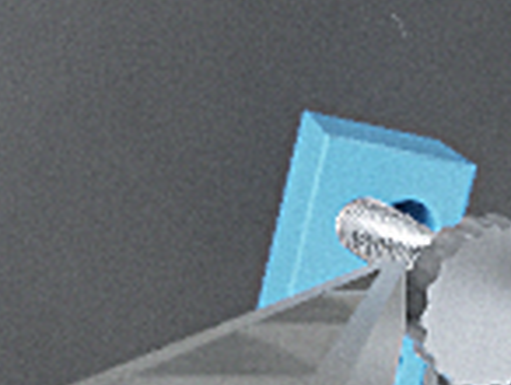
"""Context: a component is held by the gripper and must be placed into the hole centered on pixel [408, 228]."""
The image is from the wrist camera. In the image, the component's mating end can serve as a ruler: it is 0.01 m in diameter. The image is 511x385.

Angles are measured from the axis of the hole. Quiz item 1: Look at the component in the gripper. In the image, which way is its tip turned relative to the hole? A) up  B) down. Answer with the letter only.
A

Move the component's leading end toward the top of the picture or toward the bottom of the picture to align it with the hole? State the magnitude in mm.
4.7 mm down

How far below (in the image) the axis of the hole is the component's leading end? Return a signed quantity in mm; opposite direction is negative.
-4.7

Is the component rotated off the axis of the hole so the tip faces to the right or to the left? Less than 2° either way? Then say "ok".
left

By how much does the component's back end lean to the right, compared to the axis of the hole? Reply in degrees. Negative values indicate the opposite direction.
+15

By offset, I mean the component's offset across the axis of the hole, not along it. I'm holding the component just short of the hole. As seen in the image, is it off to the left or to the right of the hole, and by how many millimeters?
To the left, 11.0 mm
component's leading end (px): (361, 224)
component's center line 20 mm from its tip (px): (414, 256)
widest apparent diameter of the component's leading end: 57 px
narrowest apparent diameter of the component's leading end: 49 px
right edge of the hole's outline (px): (436, 226)
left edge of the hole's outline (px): (380, 230)
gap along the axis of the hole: 14.5 mm
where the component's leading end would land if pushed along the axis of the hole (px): (348, 207)
